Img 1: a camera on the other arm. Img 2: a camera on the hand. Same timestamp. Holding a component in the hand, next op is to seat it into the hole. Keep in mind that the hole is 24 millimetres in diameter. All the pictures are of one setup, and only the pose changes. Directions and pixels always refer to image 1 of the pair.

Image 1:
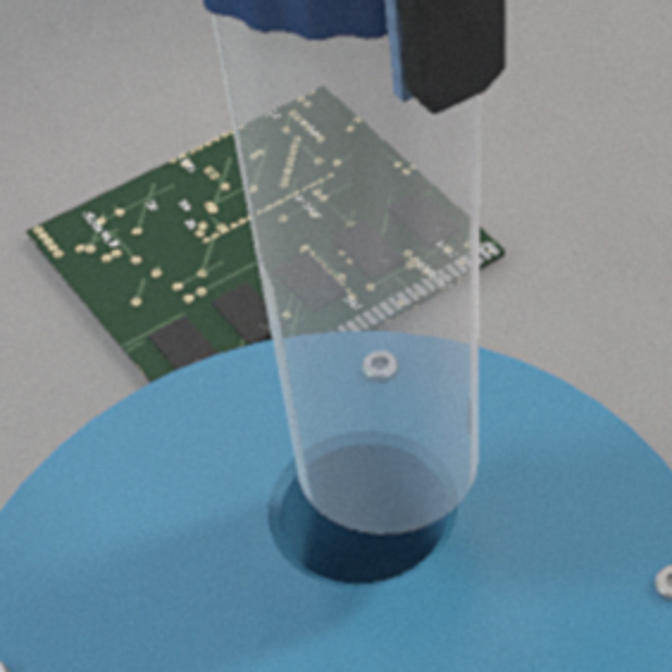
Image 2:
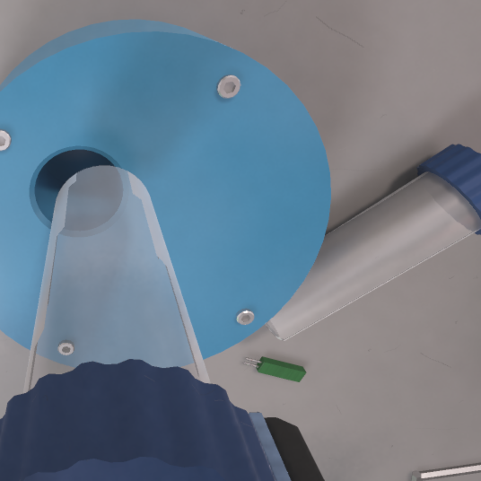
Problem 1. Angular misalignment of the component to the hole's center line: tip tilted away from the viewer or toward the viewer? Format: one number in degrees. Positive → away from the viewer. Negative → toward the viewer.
-2.7

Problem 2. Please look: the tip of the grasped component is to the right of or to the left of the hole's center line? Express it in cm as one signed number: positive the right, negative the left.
0.42

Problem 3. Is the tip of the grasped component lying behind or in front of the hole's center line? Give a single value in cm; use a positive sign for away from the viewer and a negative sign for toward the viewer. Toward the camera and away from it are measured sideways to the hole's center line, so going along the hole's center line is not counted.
-0.42
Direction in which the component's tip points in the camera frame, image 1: [-0.03, 0.56, 0.83]

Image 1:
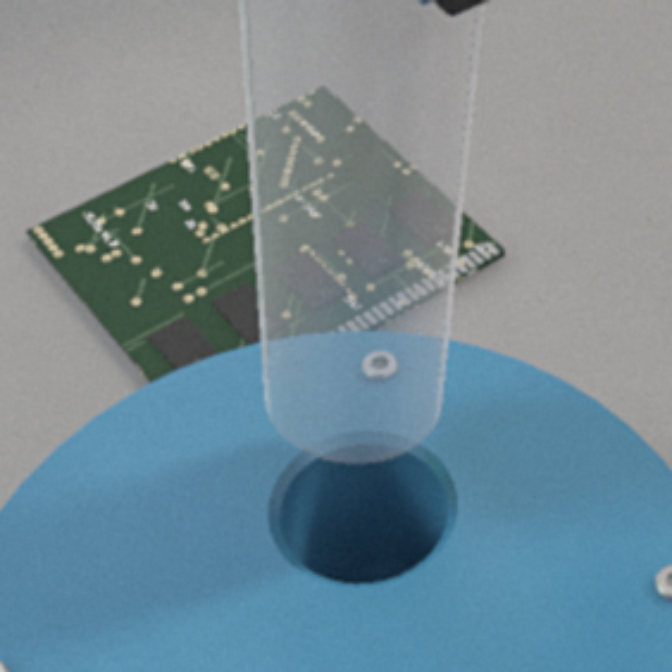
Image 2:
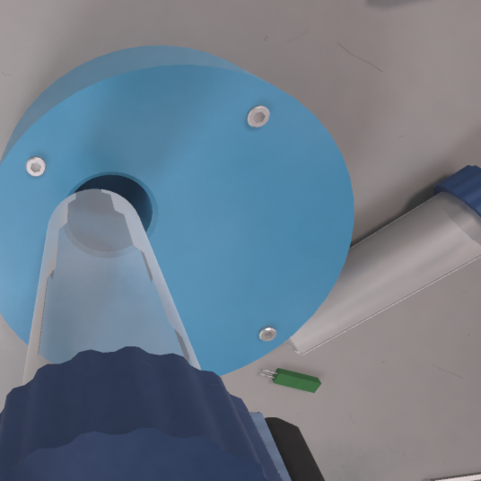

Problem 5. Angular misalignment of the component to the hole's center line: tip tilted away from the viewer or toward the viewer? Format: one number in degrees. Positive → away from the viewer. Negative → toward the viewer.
-3.4

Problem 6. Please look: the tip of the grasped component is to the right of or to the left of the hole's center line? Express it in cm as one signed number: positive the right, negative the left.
0.12

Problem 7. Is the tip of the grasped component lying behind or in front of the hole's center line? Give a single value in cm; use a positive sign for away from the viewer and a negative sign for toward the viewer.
0.59
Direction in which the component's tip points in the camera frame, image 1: [-0.12, 0.58, 0.81]
